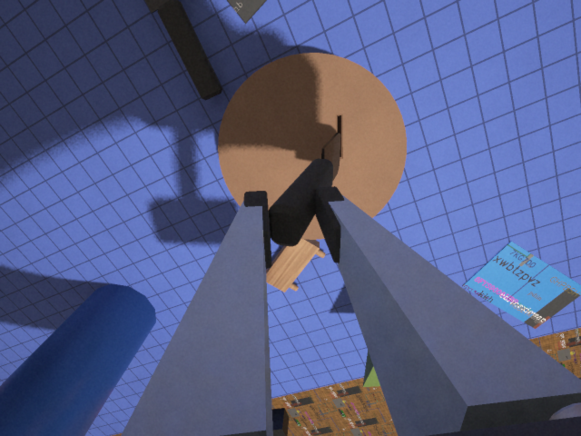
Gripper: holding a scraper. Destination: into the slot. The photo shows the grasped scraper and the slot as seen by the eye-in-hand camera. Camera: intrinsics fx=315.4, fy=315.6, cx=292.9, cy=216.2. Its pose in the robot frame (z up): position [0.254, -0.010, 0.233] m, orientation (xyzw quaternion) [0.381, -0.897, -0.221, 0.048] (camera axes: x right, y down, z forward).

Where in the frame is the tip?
(339,150)

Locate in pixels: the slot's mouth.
(339,137)

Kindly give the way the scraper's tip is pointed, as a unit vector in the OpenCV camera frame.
[0.30, -0.42, 0.85]

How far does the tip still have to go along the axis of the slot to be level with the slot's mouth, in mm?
Can't tell exactly from nearly end-on: probably 1 to 22 mm. A side view would help.

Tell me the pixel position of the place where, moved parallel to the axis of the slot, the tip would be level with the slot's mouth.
(339,148)

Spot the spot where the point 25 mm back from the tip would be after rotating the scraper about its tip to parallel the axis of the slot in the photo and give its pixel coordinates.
(341,161)

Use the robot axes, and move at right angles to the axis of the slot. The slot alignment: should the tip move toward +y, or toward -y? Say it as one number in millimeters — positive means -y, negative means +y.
5

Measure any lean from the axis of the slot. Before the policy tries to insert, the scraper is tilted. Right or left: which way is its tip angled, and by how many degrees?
Right, 13 degrees

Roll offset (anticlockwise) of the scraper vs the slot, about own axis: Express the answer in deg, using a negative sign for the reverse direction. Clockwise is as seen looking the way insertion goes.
-3

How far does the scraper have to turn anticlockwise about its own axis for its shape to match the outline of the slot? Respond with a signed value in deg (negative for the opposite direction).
3

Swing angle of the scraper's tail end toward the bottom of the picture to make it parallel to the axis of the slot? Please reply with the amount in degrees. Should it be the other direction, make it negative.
-1

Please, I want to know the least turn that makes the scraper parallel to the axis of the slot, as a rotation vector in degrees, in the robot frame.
[10, -9, 0]

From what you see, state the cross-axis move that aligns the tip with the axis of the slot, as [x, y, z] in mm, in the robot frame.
[5.0, -4.5, 0.0]

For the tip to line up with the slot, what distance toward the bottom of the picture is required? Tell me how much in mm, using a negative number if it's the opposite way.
-7

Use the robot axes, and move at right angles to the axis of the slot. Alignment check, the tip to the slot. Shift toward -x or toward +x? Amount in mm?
5 mm +x

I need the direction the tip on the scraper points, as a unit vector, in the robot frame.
[-0.15, -0.17, -0.97]
